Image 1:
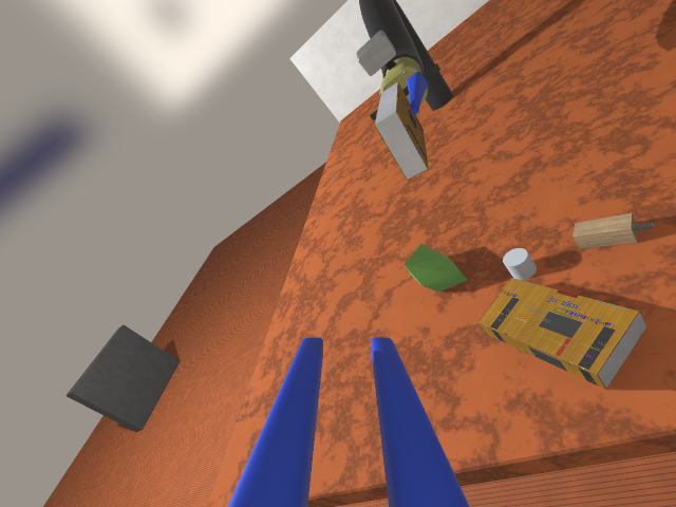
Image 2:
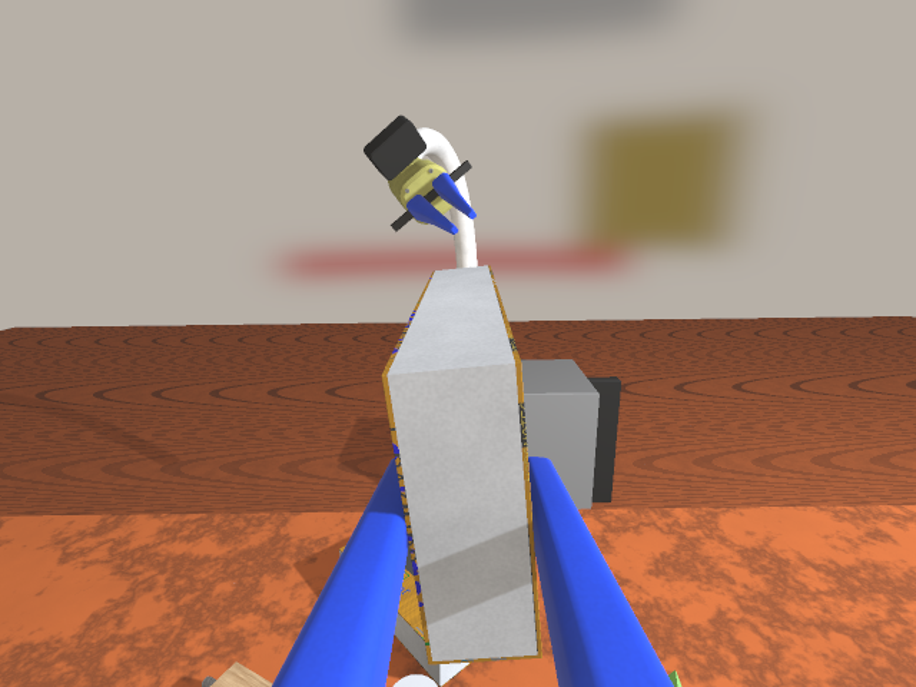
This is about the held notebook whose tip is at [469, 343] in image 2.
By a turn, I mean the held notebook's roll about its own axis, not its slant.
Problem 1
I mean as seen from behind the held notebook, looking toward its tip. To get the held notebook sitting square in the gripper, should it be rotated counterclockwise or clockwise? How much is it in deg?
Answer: clockwise, 5 degrees
